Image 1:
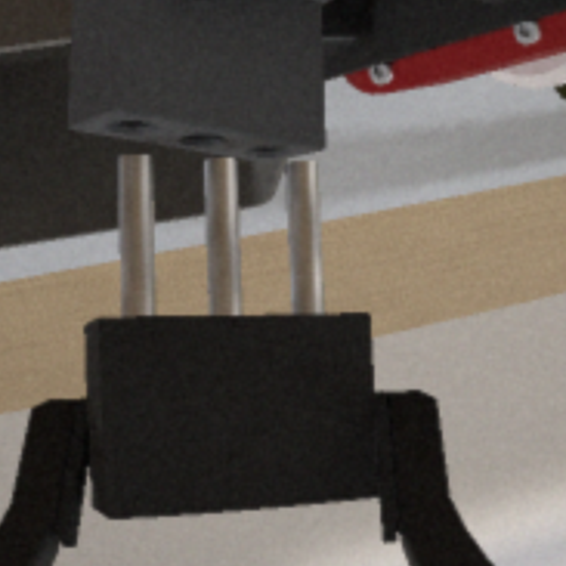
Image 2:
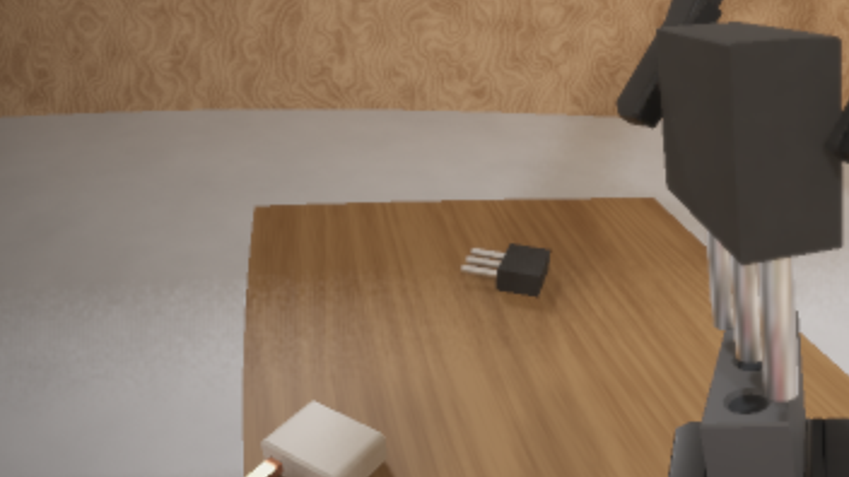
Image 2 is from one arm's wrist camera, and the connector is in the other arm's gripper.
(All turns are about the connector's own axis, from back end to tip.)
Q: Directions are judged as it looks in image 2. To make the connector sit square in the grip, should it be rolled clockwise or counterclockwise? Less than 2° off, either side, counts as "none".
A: Counterclockwise
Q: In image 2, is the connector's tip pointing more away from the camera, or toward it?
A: Away
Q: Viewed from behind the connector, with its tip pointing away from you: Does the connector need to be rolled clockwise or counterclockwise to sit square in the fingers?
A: Counterclockwise
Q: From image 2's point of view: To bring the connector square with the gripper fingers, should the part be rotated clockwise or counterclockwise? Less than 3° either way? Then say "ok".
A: Counterclockwise
